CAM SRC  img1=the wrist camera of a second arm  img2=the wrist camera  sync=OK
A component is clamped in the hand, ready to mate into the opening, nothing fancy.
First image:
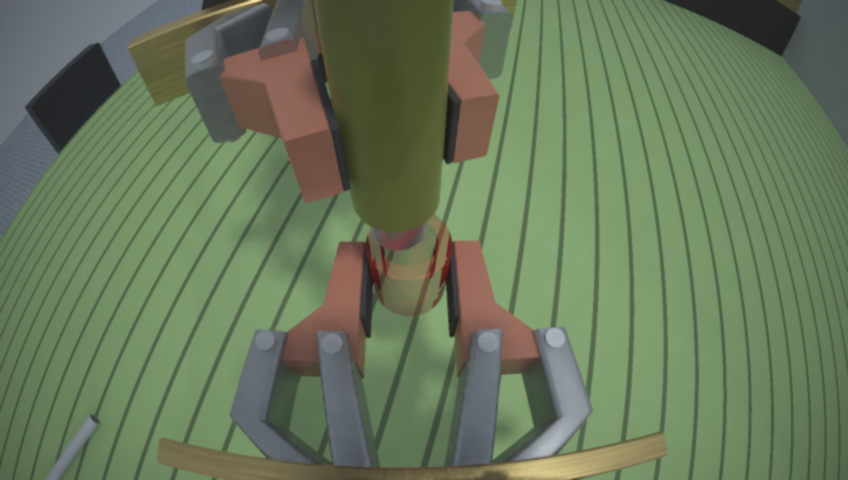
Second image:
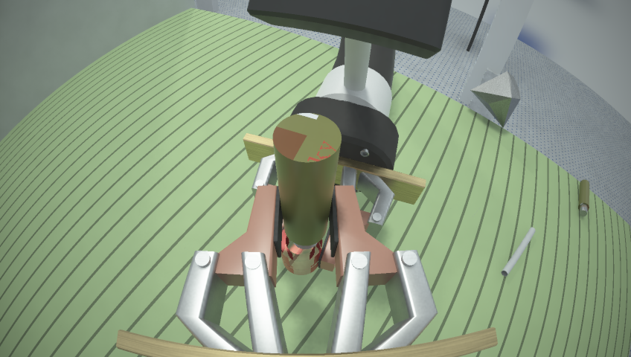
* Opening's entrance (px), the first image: [409, 240]
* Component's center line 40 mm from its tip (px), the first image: [387, 64]
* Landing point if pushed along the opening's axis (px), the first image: [399, 241]
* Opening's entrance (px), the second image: [300, 240]
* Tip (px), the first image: [398, 228]
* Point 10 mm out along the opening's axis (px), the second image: [300, 231]
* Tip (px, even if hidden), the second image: [305, 237]
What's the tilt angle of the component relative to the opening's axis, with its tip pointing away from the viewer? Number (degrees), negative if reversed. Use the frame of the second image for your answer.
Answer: 1
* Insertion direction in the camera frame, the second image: [-0.02, 0.60, 0.80]
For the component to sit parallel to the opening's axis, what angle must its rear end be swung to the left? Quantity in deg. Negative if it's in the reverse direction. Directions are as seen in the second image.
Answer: 1
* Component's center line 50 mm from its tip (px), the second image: [306, 166]
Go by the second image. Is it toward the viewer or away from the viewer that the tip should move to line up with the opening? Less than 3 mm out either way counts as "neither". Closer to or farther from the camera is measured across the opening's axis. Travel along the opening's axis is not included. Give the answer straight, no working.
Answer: neither
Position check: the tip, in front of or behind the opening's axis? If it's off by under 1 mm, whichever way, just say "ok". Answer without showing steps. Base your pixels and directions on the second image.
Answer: ok
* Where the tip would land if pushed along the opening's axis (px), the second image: [305, 241]
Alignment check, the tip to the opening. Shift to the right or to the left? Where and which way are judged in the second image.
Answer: Left
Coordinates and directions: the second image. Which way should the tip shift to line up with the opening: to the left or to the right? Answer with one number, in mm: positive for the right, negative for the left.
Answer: -2
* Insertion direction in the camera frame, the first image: [-0.02, 0.54, 0.84]
